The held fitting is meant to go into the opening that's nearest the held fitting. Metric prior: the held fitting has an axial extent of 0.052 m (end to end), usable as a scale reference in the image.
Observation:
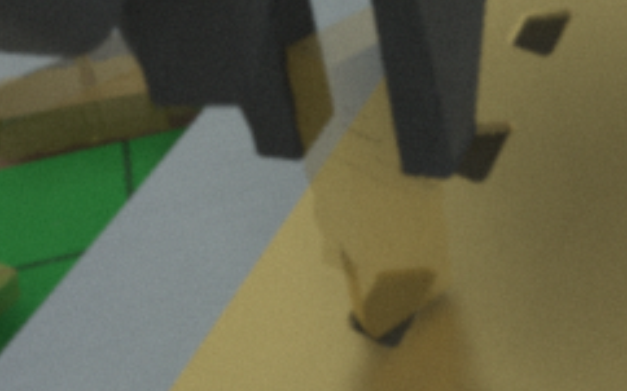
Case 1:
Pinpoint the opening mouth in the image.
(389, 302)
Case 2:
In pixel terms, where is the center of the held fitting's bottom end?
(396, 301)
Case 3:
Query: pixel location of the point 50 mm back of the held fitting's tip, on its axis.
(352, 44)
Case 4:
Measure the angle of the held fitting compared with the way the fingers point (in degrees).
6°
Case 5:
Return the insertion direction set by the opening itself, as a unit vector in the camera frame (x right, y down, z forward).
[0.07, 0.79, 0.61]
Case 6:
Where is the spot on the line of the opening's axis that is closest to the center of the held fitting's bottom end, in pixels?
(388, 295)
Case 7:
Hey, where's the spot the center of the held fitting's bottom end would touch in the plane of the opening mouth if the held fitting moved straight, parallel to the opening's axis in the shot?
(397, 309)
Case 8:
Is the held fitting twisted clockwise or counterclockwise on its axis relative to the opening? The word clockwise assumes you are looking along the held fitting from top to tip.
clockwise
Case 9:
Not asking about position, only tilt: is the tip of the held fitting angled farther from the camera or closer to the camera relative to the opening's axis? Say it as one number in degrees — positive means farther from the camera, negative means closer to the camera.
-5
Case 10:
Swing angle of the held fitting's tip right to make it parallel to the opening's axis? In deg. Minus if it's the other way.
+1
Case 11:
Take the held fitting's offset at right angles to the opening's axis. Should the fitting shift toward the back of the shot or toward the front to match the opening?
Toward the back
